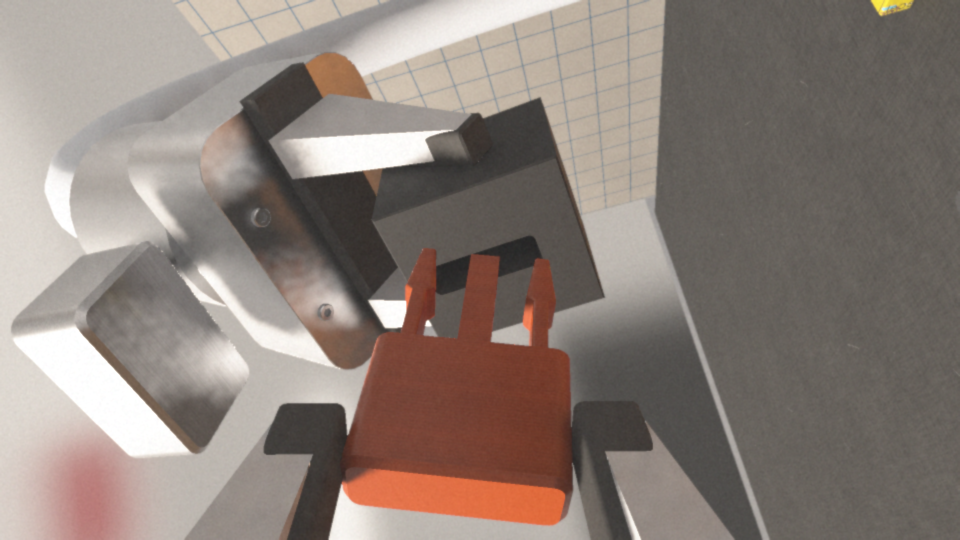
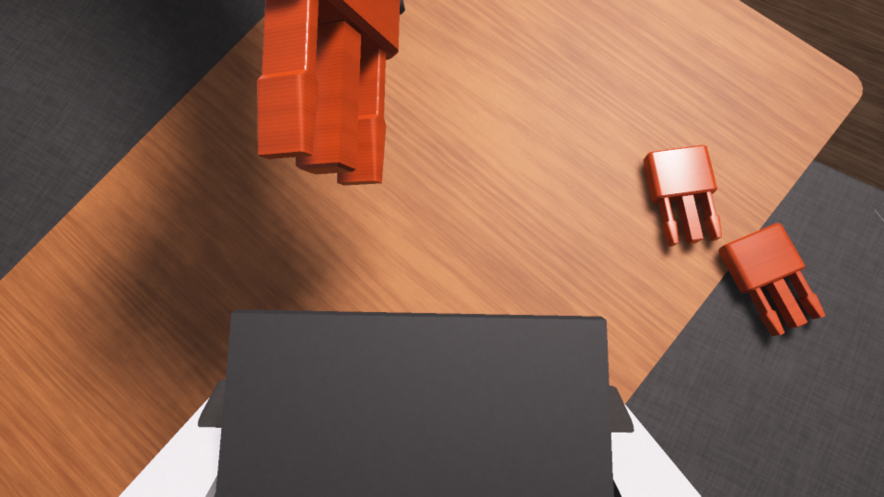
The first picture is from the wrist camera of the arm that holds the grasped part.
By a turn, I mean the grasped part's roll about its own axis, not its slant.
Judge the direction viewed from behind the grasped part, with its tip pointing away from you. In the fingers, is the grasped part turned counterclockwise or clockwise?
Clockwise
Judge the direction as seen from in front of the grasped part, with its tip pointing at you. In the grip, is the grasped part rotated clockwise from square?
No
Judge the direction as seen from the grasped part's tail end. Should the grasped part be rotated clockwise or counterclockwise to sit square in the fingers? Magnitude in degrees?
Counterclockwise, 2 deg
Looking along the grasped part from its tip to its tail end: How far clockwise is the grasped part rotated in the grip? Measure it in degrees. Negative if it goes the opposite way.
-2
